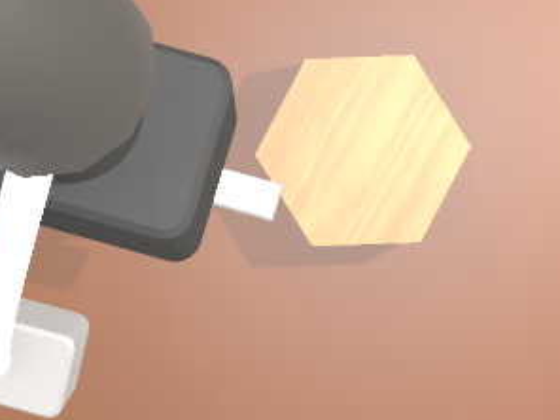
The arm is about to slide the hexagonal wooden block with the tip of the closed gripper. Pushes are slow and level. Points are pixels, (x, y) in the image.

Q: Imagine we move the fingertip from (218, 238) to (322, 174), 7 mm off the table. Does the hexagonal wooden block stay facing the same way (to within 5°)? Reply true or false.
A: true

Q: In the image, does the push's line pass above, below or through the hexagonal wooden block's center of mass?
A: Through it

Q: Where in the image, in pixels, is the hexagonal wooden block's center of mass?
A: (364, 148)

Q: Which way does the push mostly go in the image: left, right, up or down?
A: right
